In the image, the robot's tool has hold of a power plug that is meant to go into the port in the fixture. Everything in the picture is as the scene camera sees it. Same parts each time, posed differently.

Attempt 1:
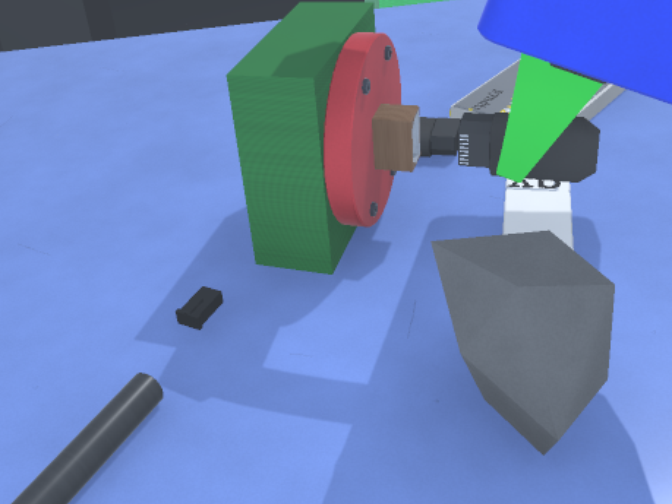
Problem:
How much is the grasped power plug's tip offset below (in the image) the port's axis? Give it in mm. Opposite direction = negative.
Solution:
0
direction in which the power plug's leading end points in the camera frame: [-0.92, -0.09, 0.37]

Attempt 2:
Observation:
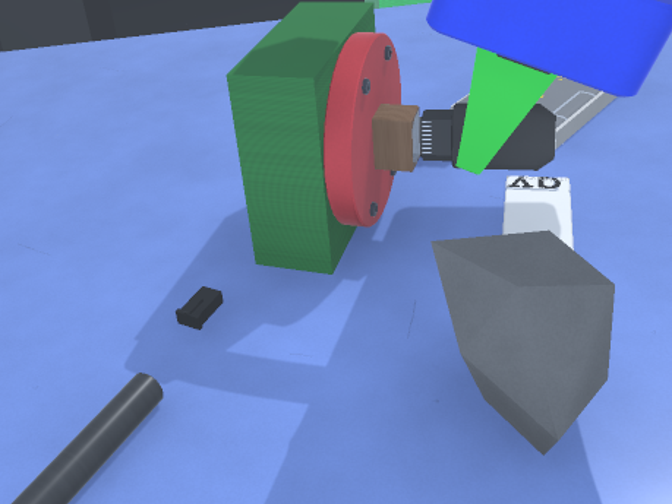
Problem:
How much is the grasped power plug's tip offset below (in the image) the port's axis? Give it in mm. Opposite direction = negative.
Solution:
-2
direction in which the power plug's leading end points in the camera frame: [-0.94, -0.04, 0.33]
